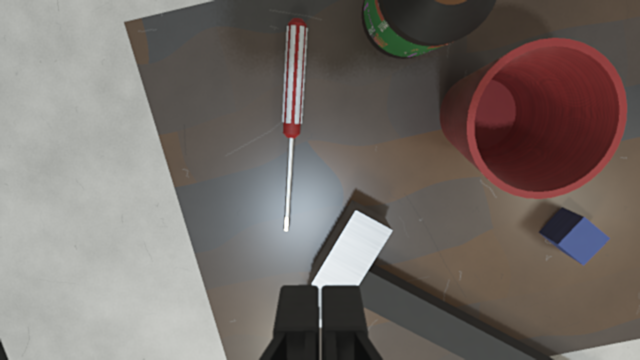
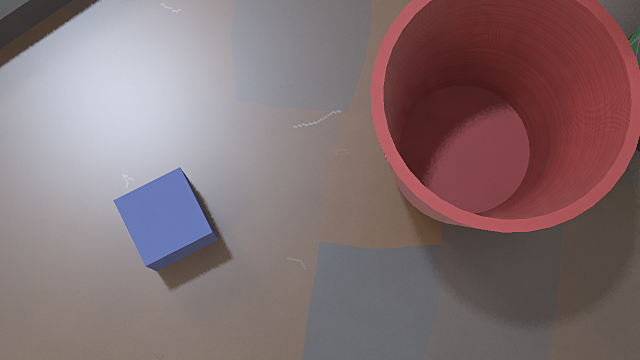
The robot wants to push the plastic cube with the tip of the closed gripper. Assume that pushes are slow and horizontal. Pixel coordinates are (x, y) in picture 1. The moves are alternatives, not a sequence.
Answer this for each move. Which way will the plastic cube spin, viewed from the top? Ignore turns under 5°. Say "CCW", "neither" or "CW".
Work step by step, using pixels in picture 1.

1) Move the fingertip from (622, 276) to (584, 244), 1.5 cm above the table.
Center of mass: (572, 235)
The line of the push goes through the center of mass.
That leaves almost no lever to turn it.
Answer: neither

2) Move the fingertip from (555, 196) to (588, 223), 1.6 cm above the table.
Center of mass: (572, 235)
Looking along the push, its line passes 1.2 cm left of the center of mass.
Pushing on the left turns it clockwise.
Answer: CW

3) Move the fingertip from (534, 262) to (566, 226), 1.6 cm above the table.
Center of mass: (572, 235)
Looking along the push, its line passes 1.0 cm left of the center of mass.
Pushing on the left turns it clockwise.
Answer: CW
